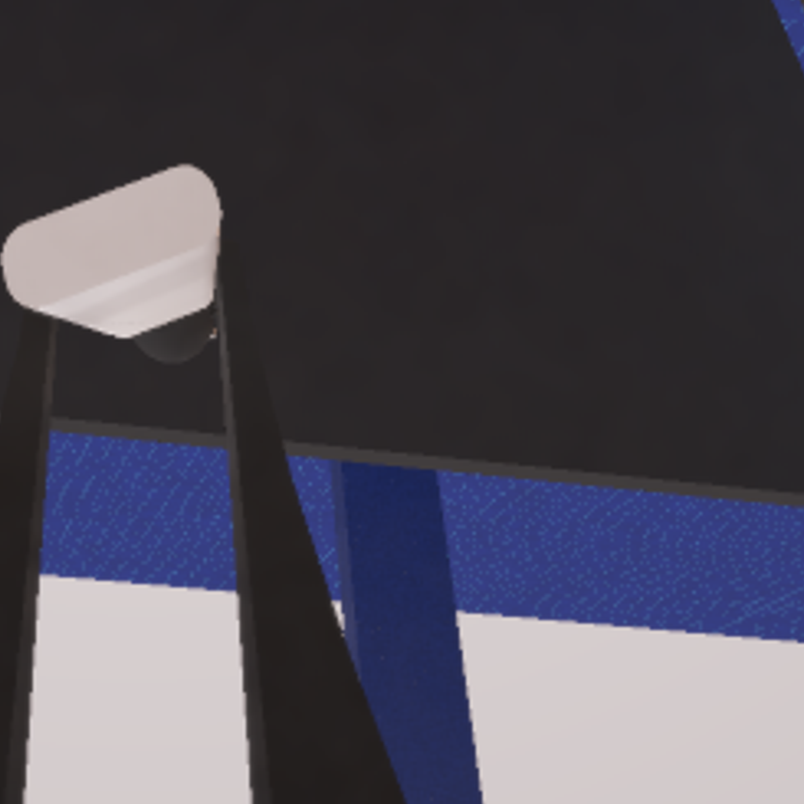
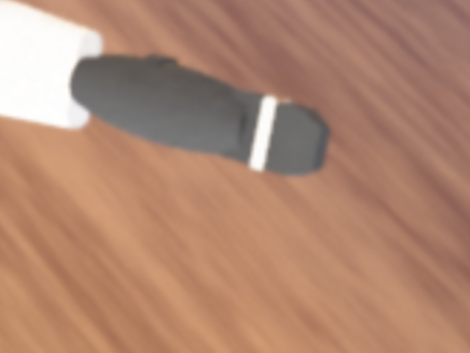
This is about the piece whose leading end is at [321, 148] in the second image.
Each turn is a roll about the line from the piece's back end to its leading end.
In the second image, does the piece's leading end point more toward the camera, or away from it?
toward
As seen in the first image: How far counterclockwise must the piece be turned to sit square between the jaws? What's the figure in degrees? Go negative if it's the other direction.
-18
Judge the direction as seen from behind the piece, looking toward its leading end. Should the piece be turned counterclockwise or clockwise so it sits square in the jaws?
clockwise
